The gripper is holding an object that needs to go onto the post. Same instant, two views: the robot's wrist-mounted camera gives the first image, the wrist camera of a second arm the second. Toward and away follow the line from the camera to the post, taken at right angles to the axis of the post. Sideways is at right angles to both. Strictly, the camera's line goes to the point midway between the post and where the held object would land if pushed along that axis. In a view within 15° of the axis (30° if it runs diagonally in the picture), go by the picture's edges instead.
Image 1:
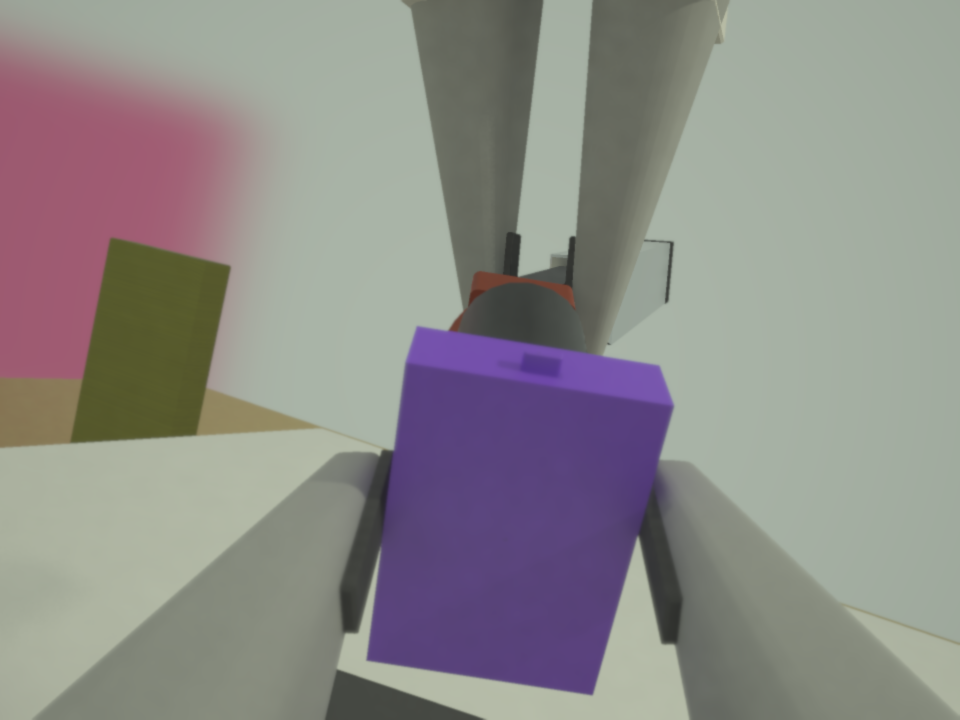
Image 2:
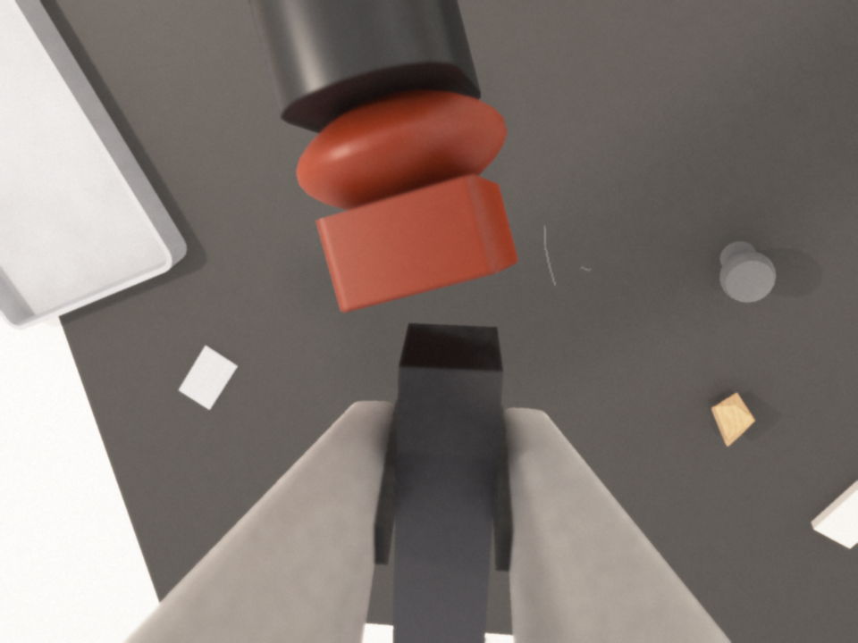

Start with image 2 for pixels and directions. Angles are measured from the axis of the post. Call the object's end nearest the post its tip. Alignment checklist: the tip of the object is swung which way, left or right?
right
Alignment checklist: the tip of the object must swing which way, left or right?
left
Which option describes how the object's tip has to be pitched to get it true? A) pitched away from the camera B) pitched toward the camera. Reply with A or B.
A
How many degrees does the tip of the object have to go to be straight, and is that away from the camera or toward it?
13°, away from the camera
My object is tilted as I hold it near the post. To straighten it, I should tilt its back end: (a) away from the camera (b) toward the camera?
b
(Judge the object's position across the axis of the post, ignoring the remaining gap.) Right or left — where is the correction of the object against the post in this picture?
Right
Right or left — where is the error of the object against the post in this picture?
Left
